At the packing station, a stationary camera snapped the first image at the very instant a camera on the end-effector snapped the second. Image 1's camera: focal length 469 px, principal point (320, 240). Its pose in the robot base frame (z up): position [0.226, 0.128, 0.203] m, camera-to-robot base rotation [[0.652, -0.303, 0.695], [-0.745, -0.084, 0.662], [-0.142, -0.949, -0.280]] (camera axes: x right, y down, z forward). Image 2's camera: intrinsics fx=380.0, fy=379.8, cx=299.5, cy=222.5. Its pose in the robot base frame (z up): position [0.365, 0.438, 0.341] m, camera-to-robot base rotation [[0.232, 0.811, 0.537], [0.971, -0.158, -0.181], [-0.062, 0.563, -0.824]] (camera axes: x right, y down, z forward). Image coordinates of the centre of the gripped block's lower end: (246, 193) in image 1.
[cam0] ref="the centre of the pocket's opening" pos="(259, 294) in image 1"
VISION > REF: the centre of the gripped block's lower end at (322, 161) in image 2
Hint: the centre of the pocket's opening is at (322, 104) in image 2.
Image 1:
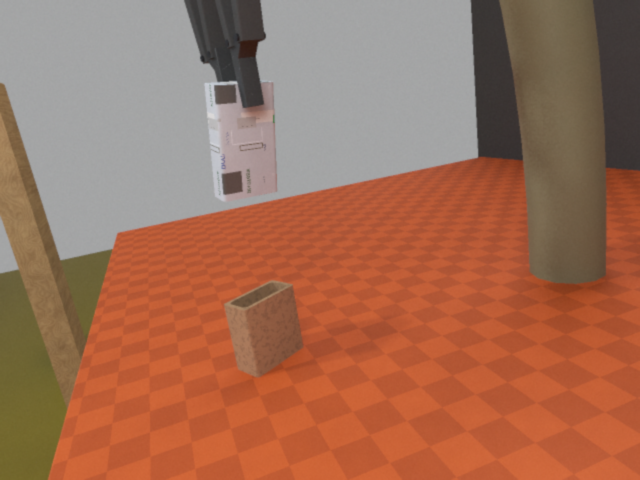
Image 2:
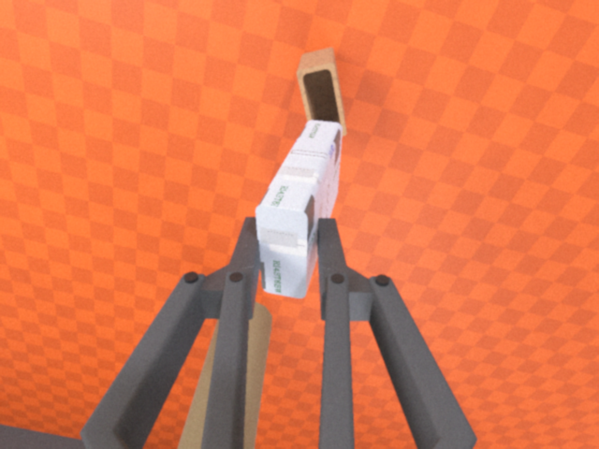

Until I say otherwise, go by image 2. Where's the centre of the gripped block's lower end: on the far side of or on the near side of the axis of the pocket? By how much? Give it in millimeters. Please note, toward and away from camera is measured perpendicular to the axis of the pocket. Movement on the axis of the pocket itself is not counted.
6.5 mm to the far side

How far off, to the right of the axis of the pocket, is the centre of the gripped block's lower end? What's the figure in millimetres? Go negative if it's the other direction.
1.3

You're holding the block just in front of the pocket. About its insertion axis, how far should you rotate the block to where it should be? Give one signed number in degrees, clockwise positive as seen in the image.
-14°

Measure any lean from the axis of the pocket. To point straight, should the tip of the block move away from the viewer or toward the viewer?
away

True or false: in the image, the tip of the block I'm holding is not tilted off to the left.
True

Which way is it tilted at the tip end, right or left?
right

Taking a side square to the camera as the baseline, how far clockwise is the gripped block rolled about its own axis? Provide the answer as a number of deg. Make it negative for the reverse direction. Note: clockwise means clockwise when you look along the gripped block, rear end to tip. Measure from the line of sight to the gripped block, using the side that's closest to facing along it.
-18
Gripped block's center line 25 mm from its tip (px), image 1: (244, 161)
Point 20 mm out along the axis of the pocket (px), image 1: (254, 271)
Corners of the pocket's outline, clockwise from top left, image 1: (228, 303), (271, 281), (288, 285), (245, 308)
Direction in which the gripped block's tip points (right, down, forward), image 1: [0.00, 0.92, 0.40]
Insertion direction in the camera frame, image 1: [0.14, 0.95, 0.28]
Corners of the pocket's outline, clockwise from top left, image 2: (301, 74), (330, 67), (342, 132), (315, 137)
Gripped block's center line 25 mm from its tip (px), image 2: (313, 183)
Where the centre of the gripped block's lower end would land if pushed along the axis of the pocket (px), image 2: (323, 113)
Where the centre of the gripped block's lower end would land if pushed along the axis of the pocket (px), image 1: (265, 291)

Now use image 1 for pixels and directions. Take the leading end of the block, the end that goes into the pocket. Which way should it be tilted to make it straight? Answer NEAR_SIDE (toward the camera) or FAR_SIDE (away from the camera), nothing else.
NEAR_SIDE

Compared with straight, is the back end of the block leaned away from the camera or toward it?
Toward the camera

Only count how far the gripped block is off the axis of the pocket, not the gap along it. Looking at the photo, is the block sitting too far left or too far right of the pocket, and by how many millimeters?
Too far right, 5.4 mm
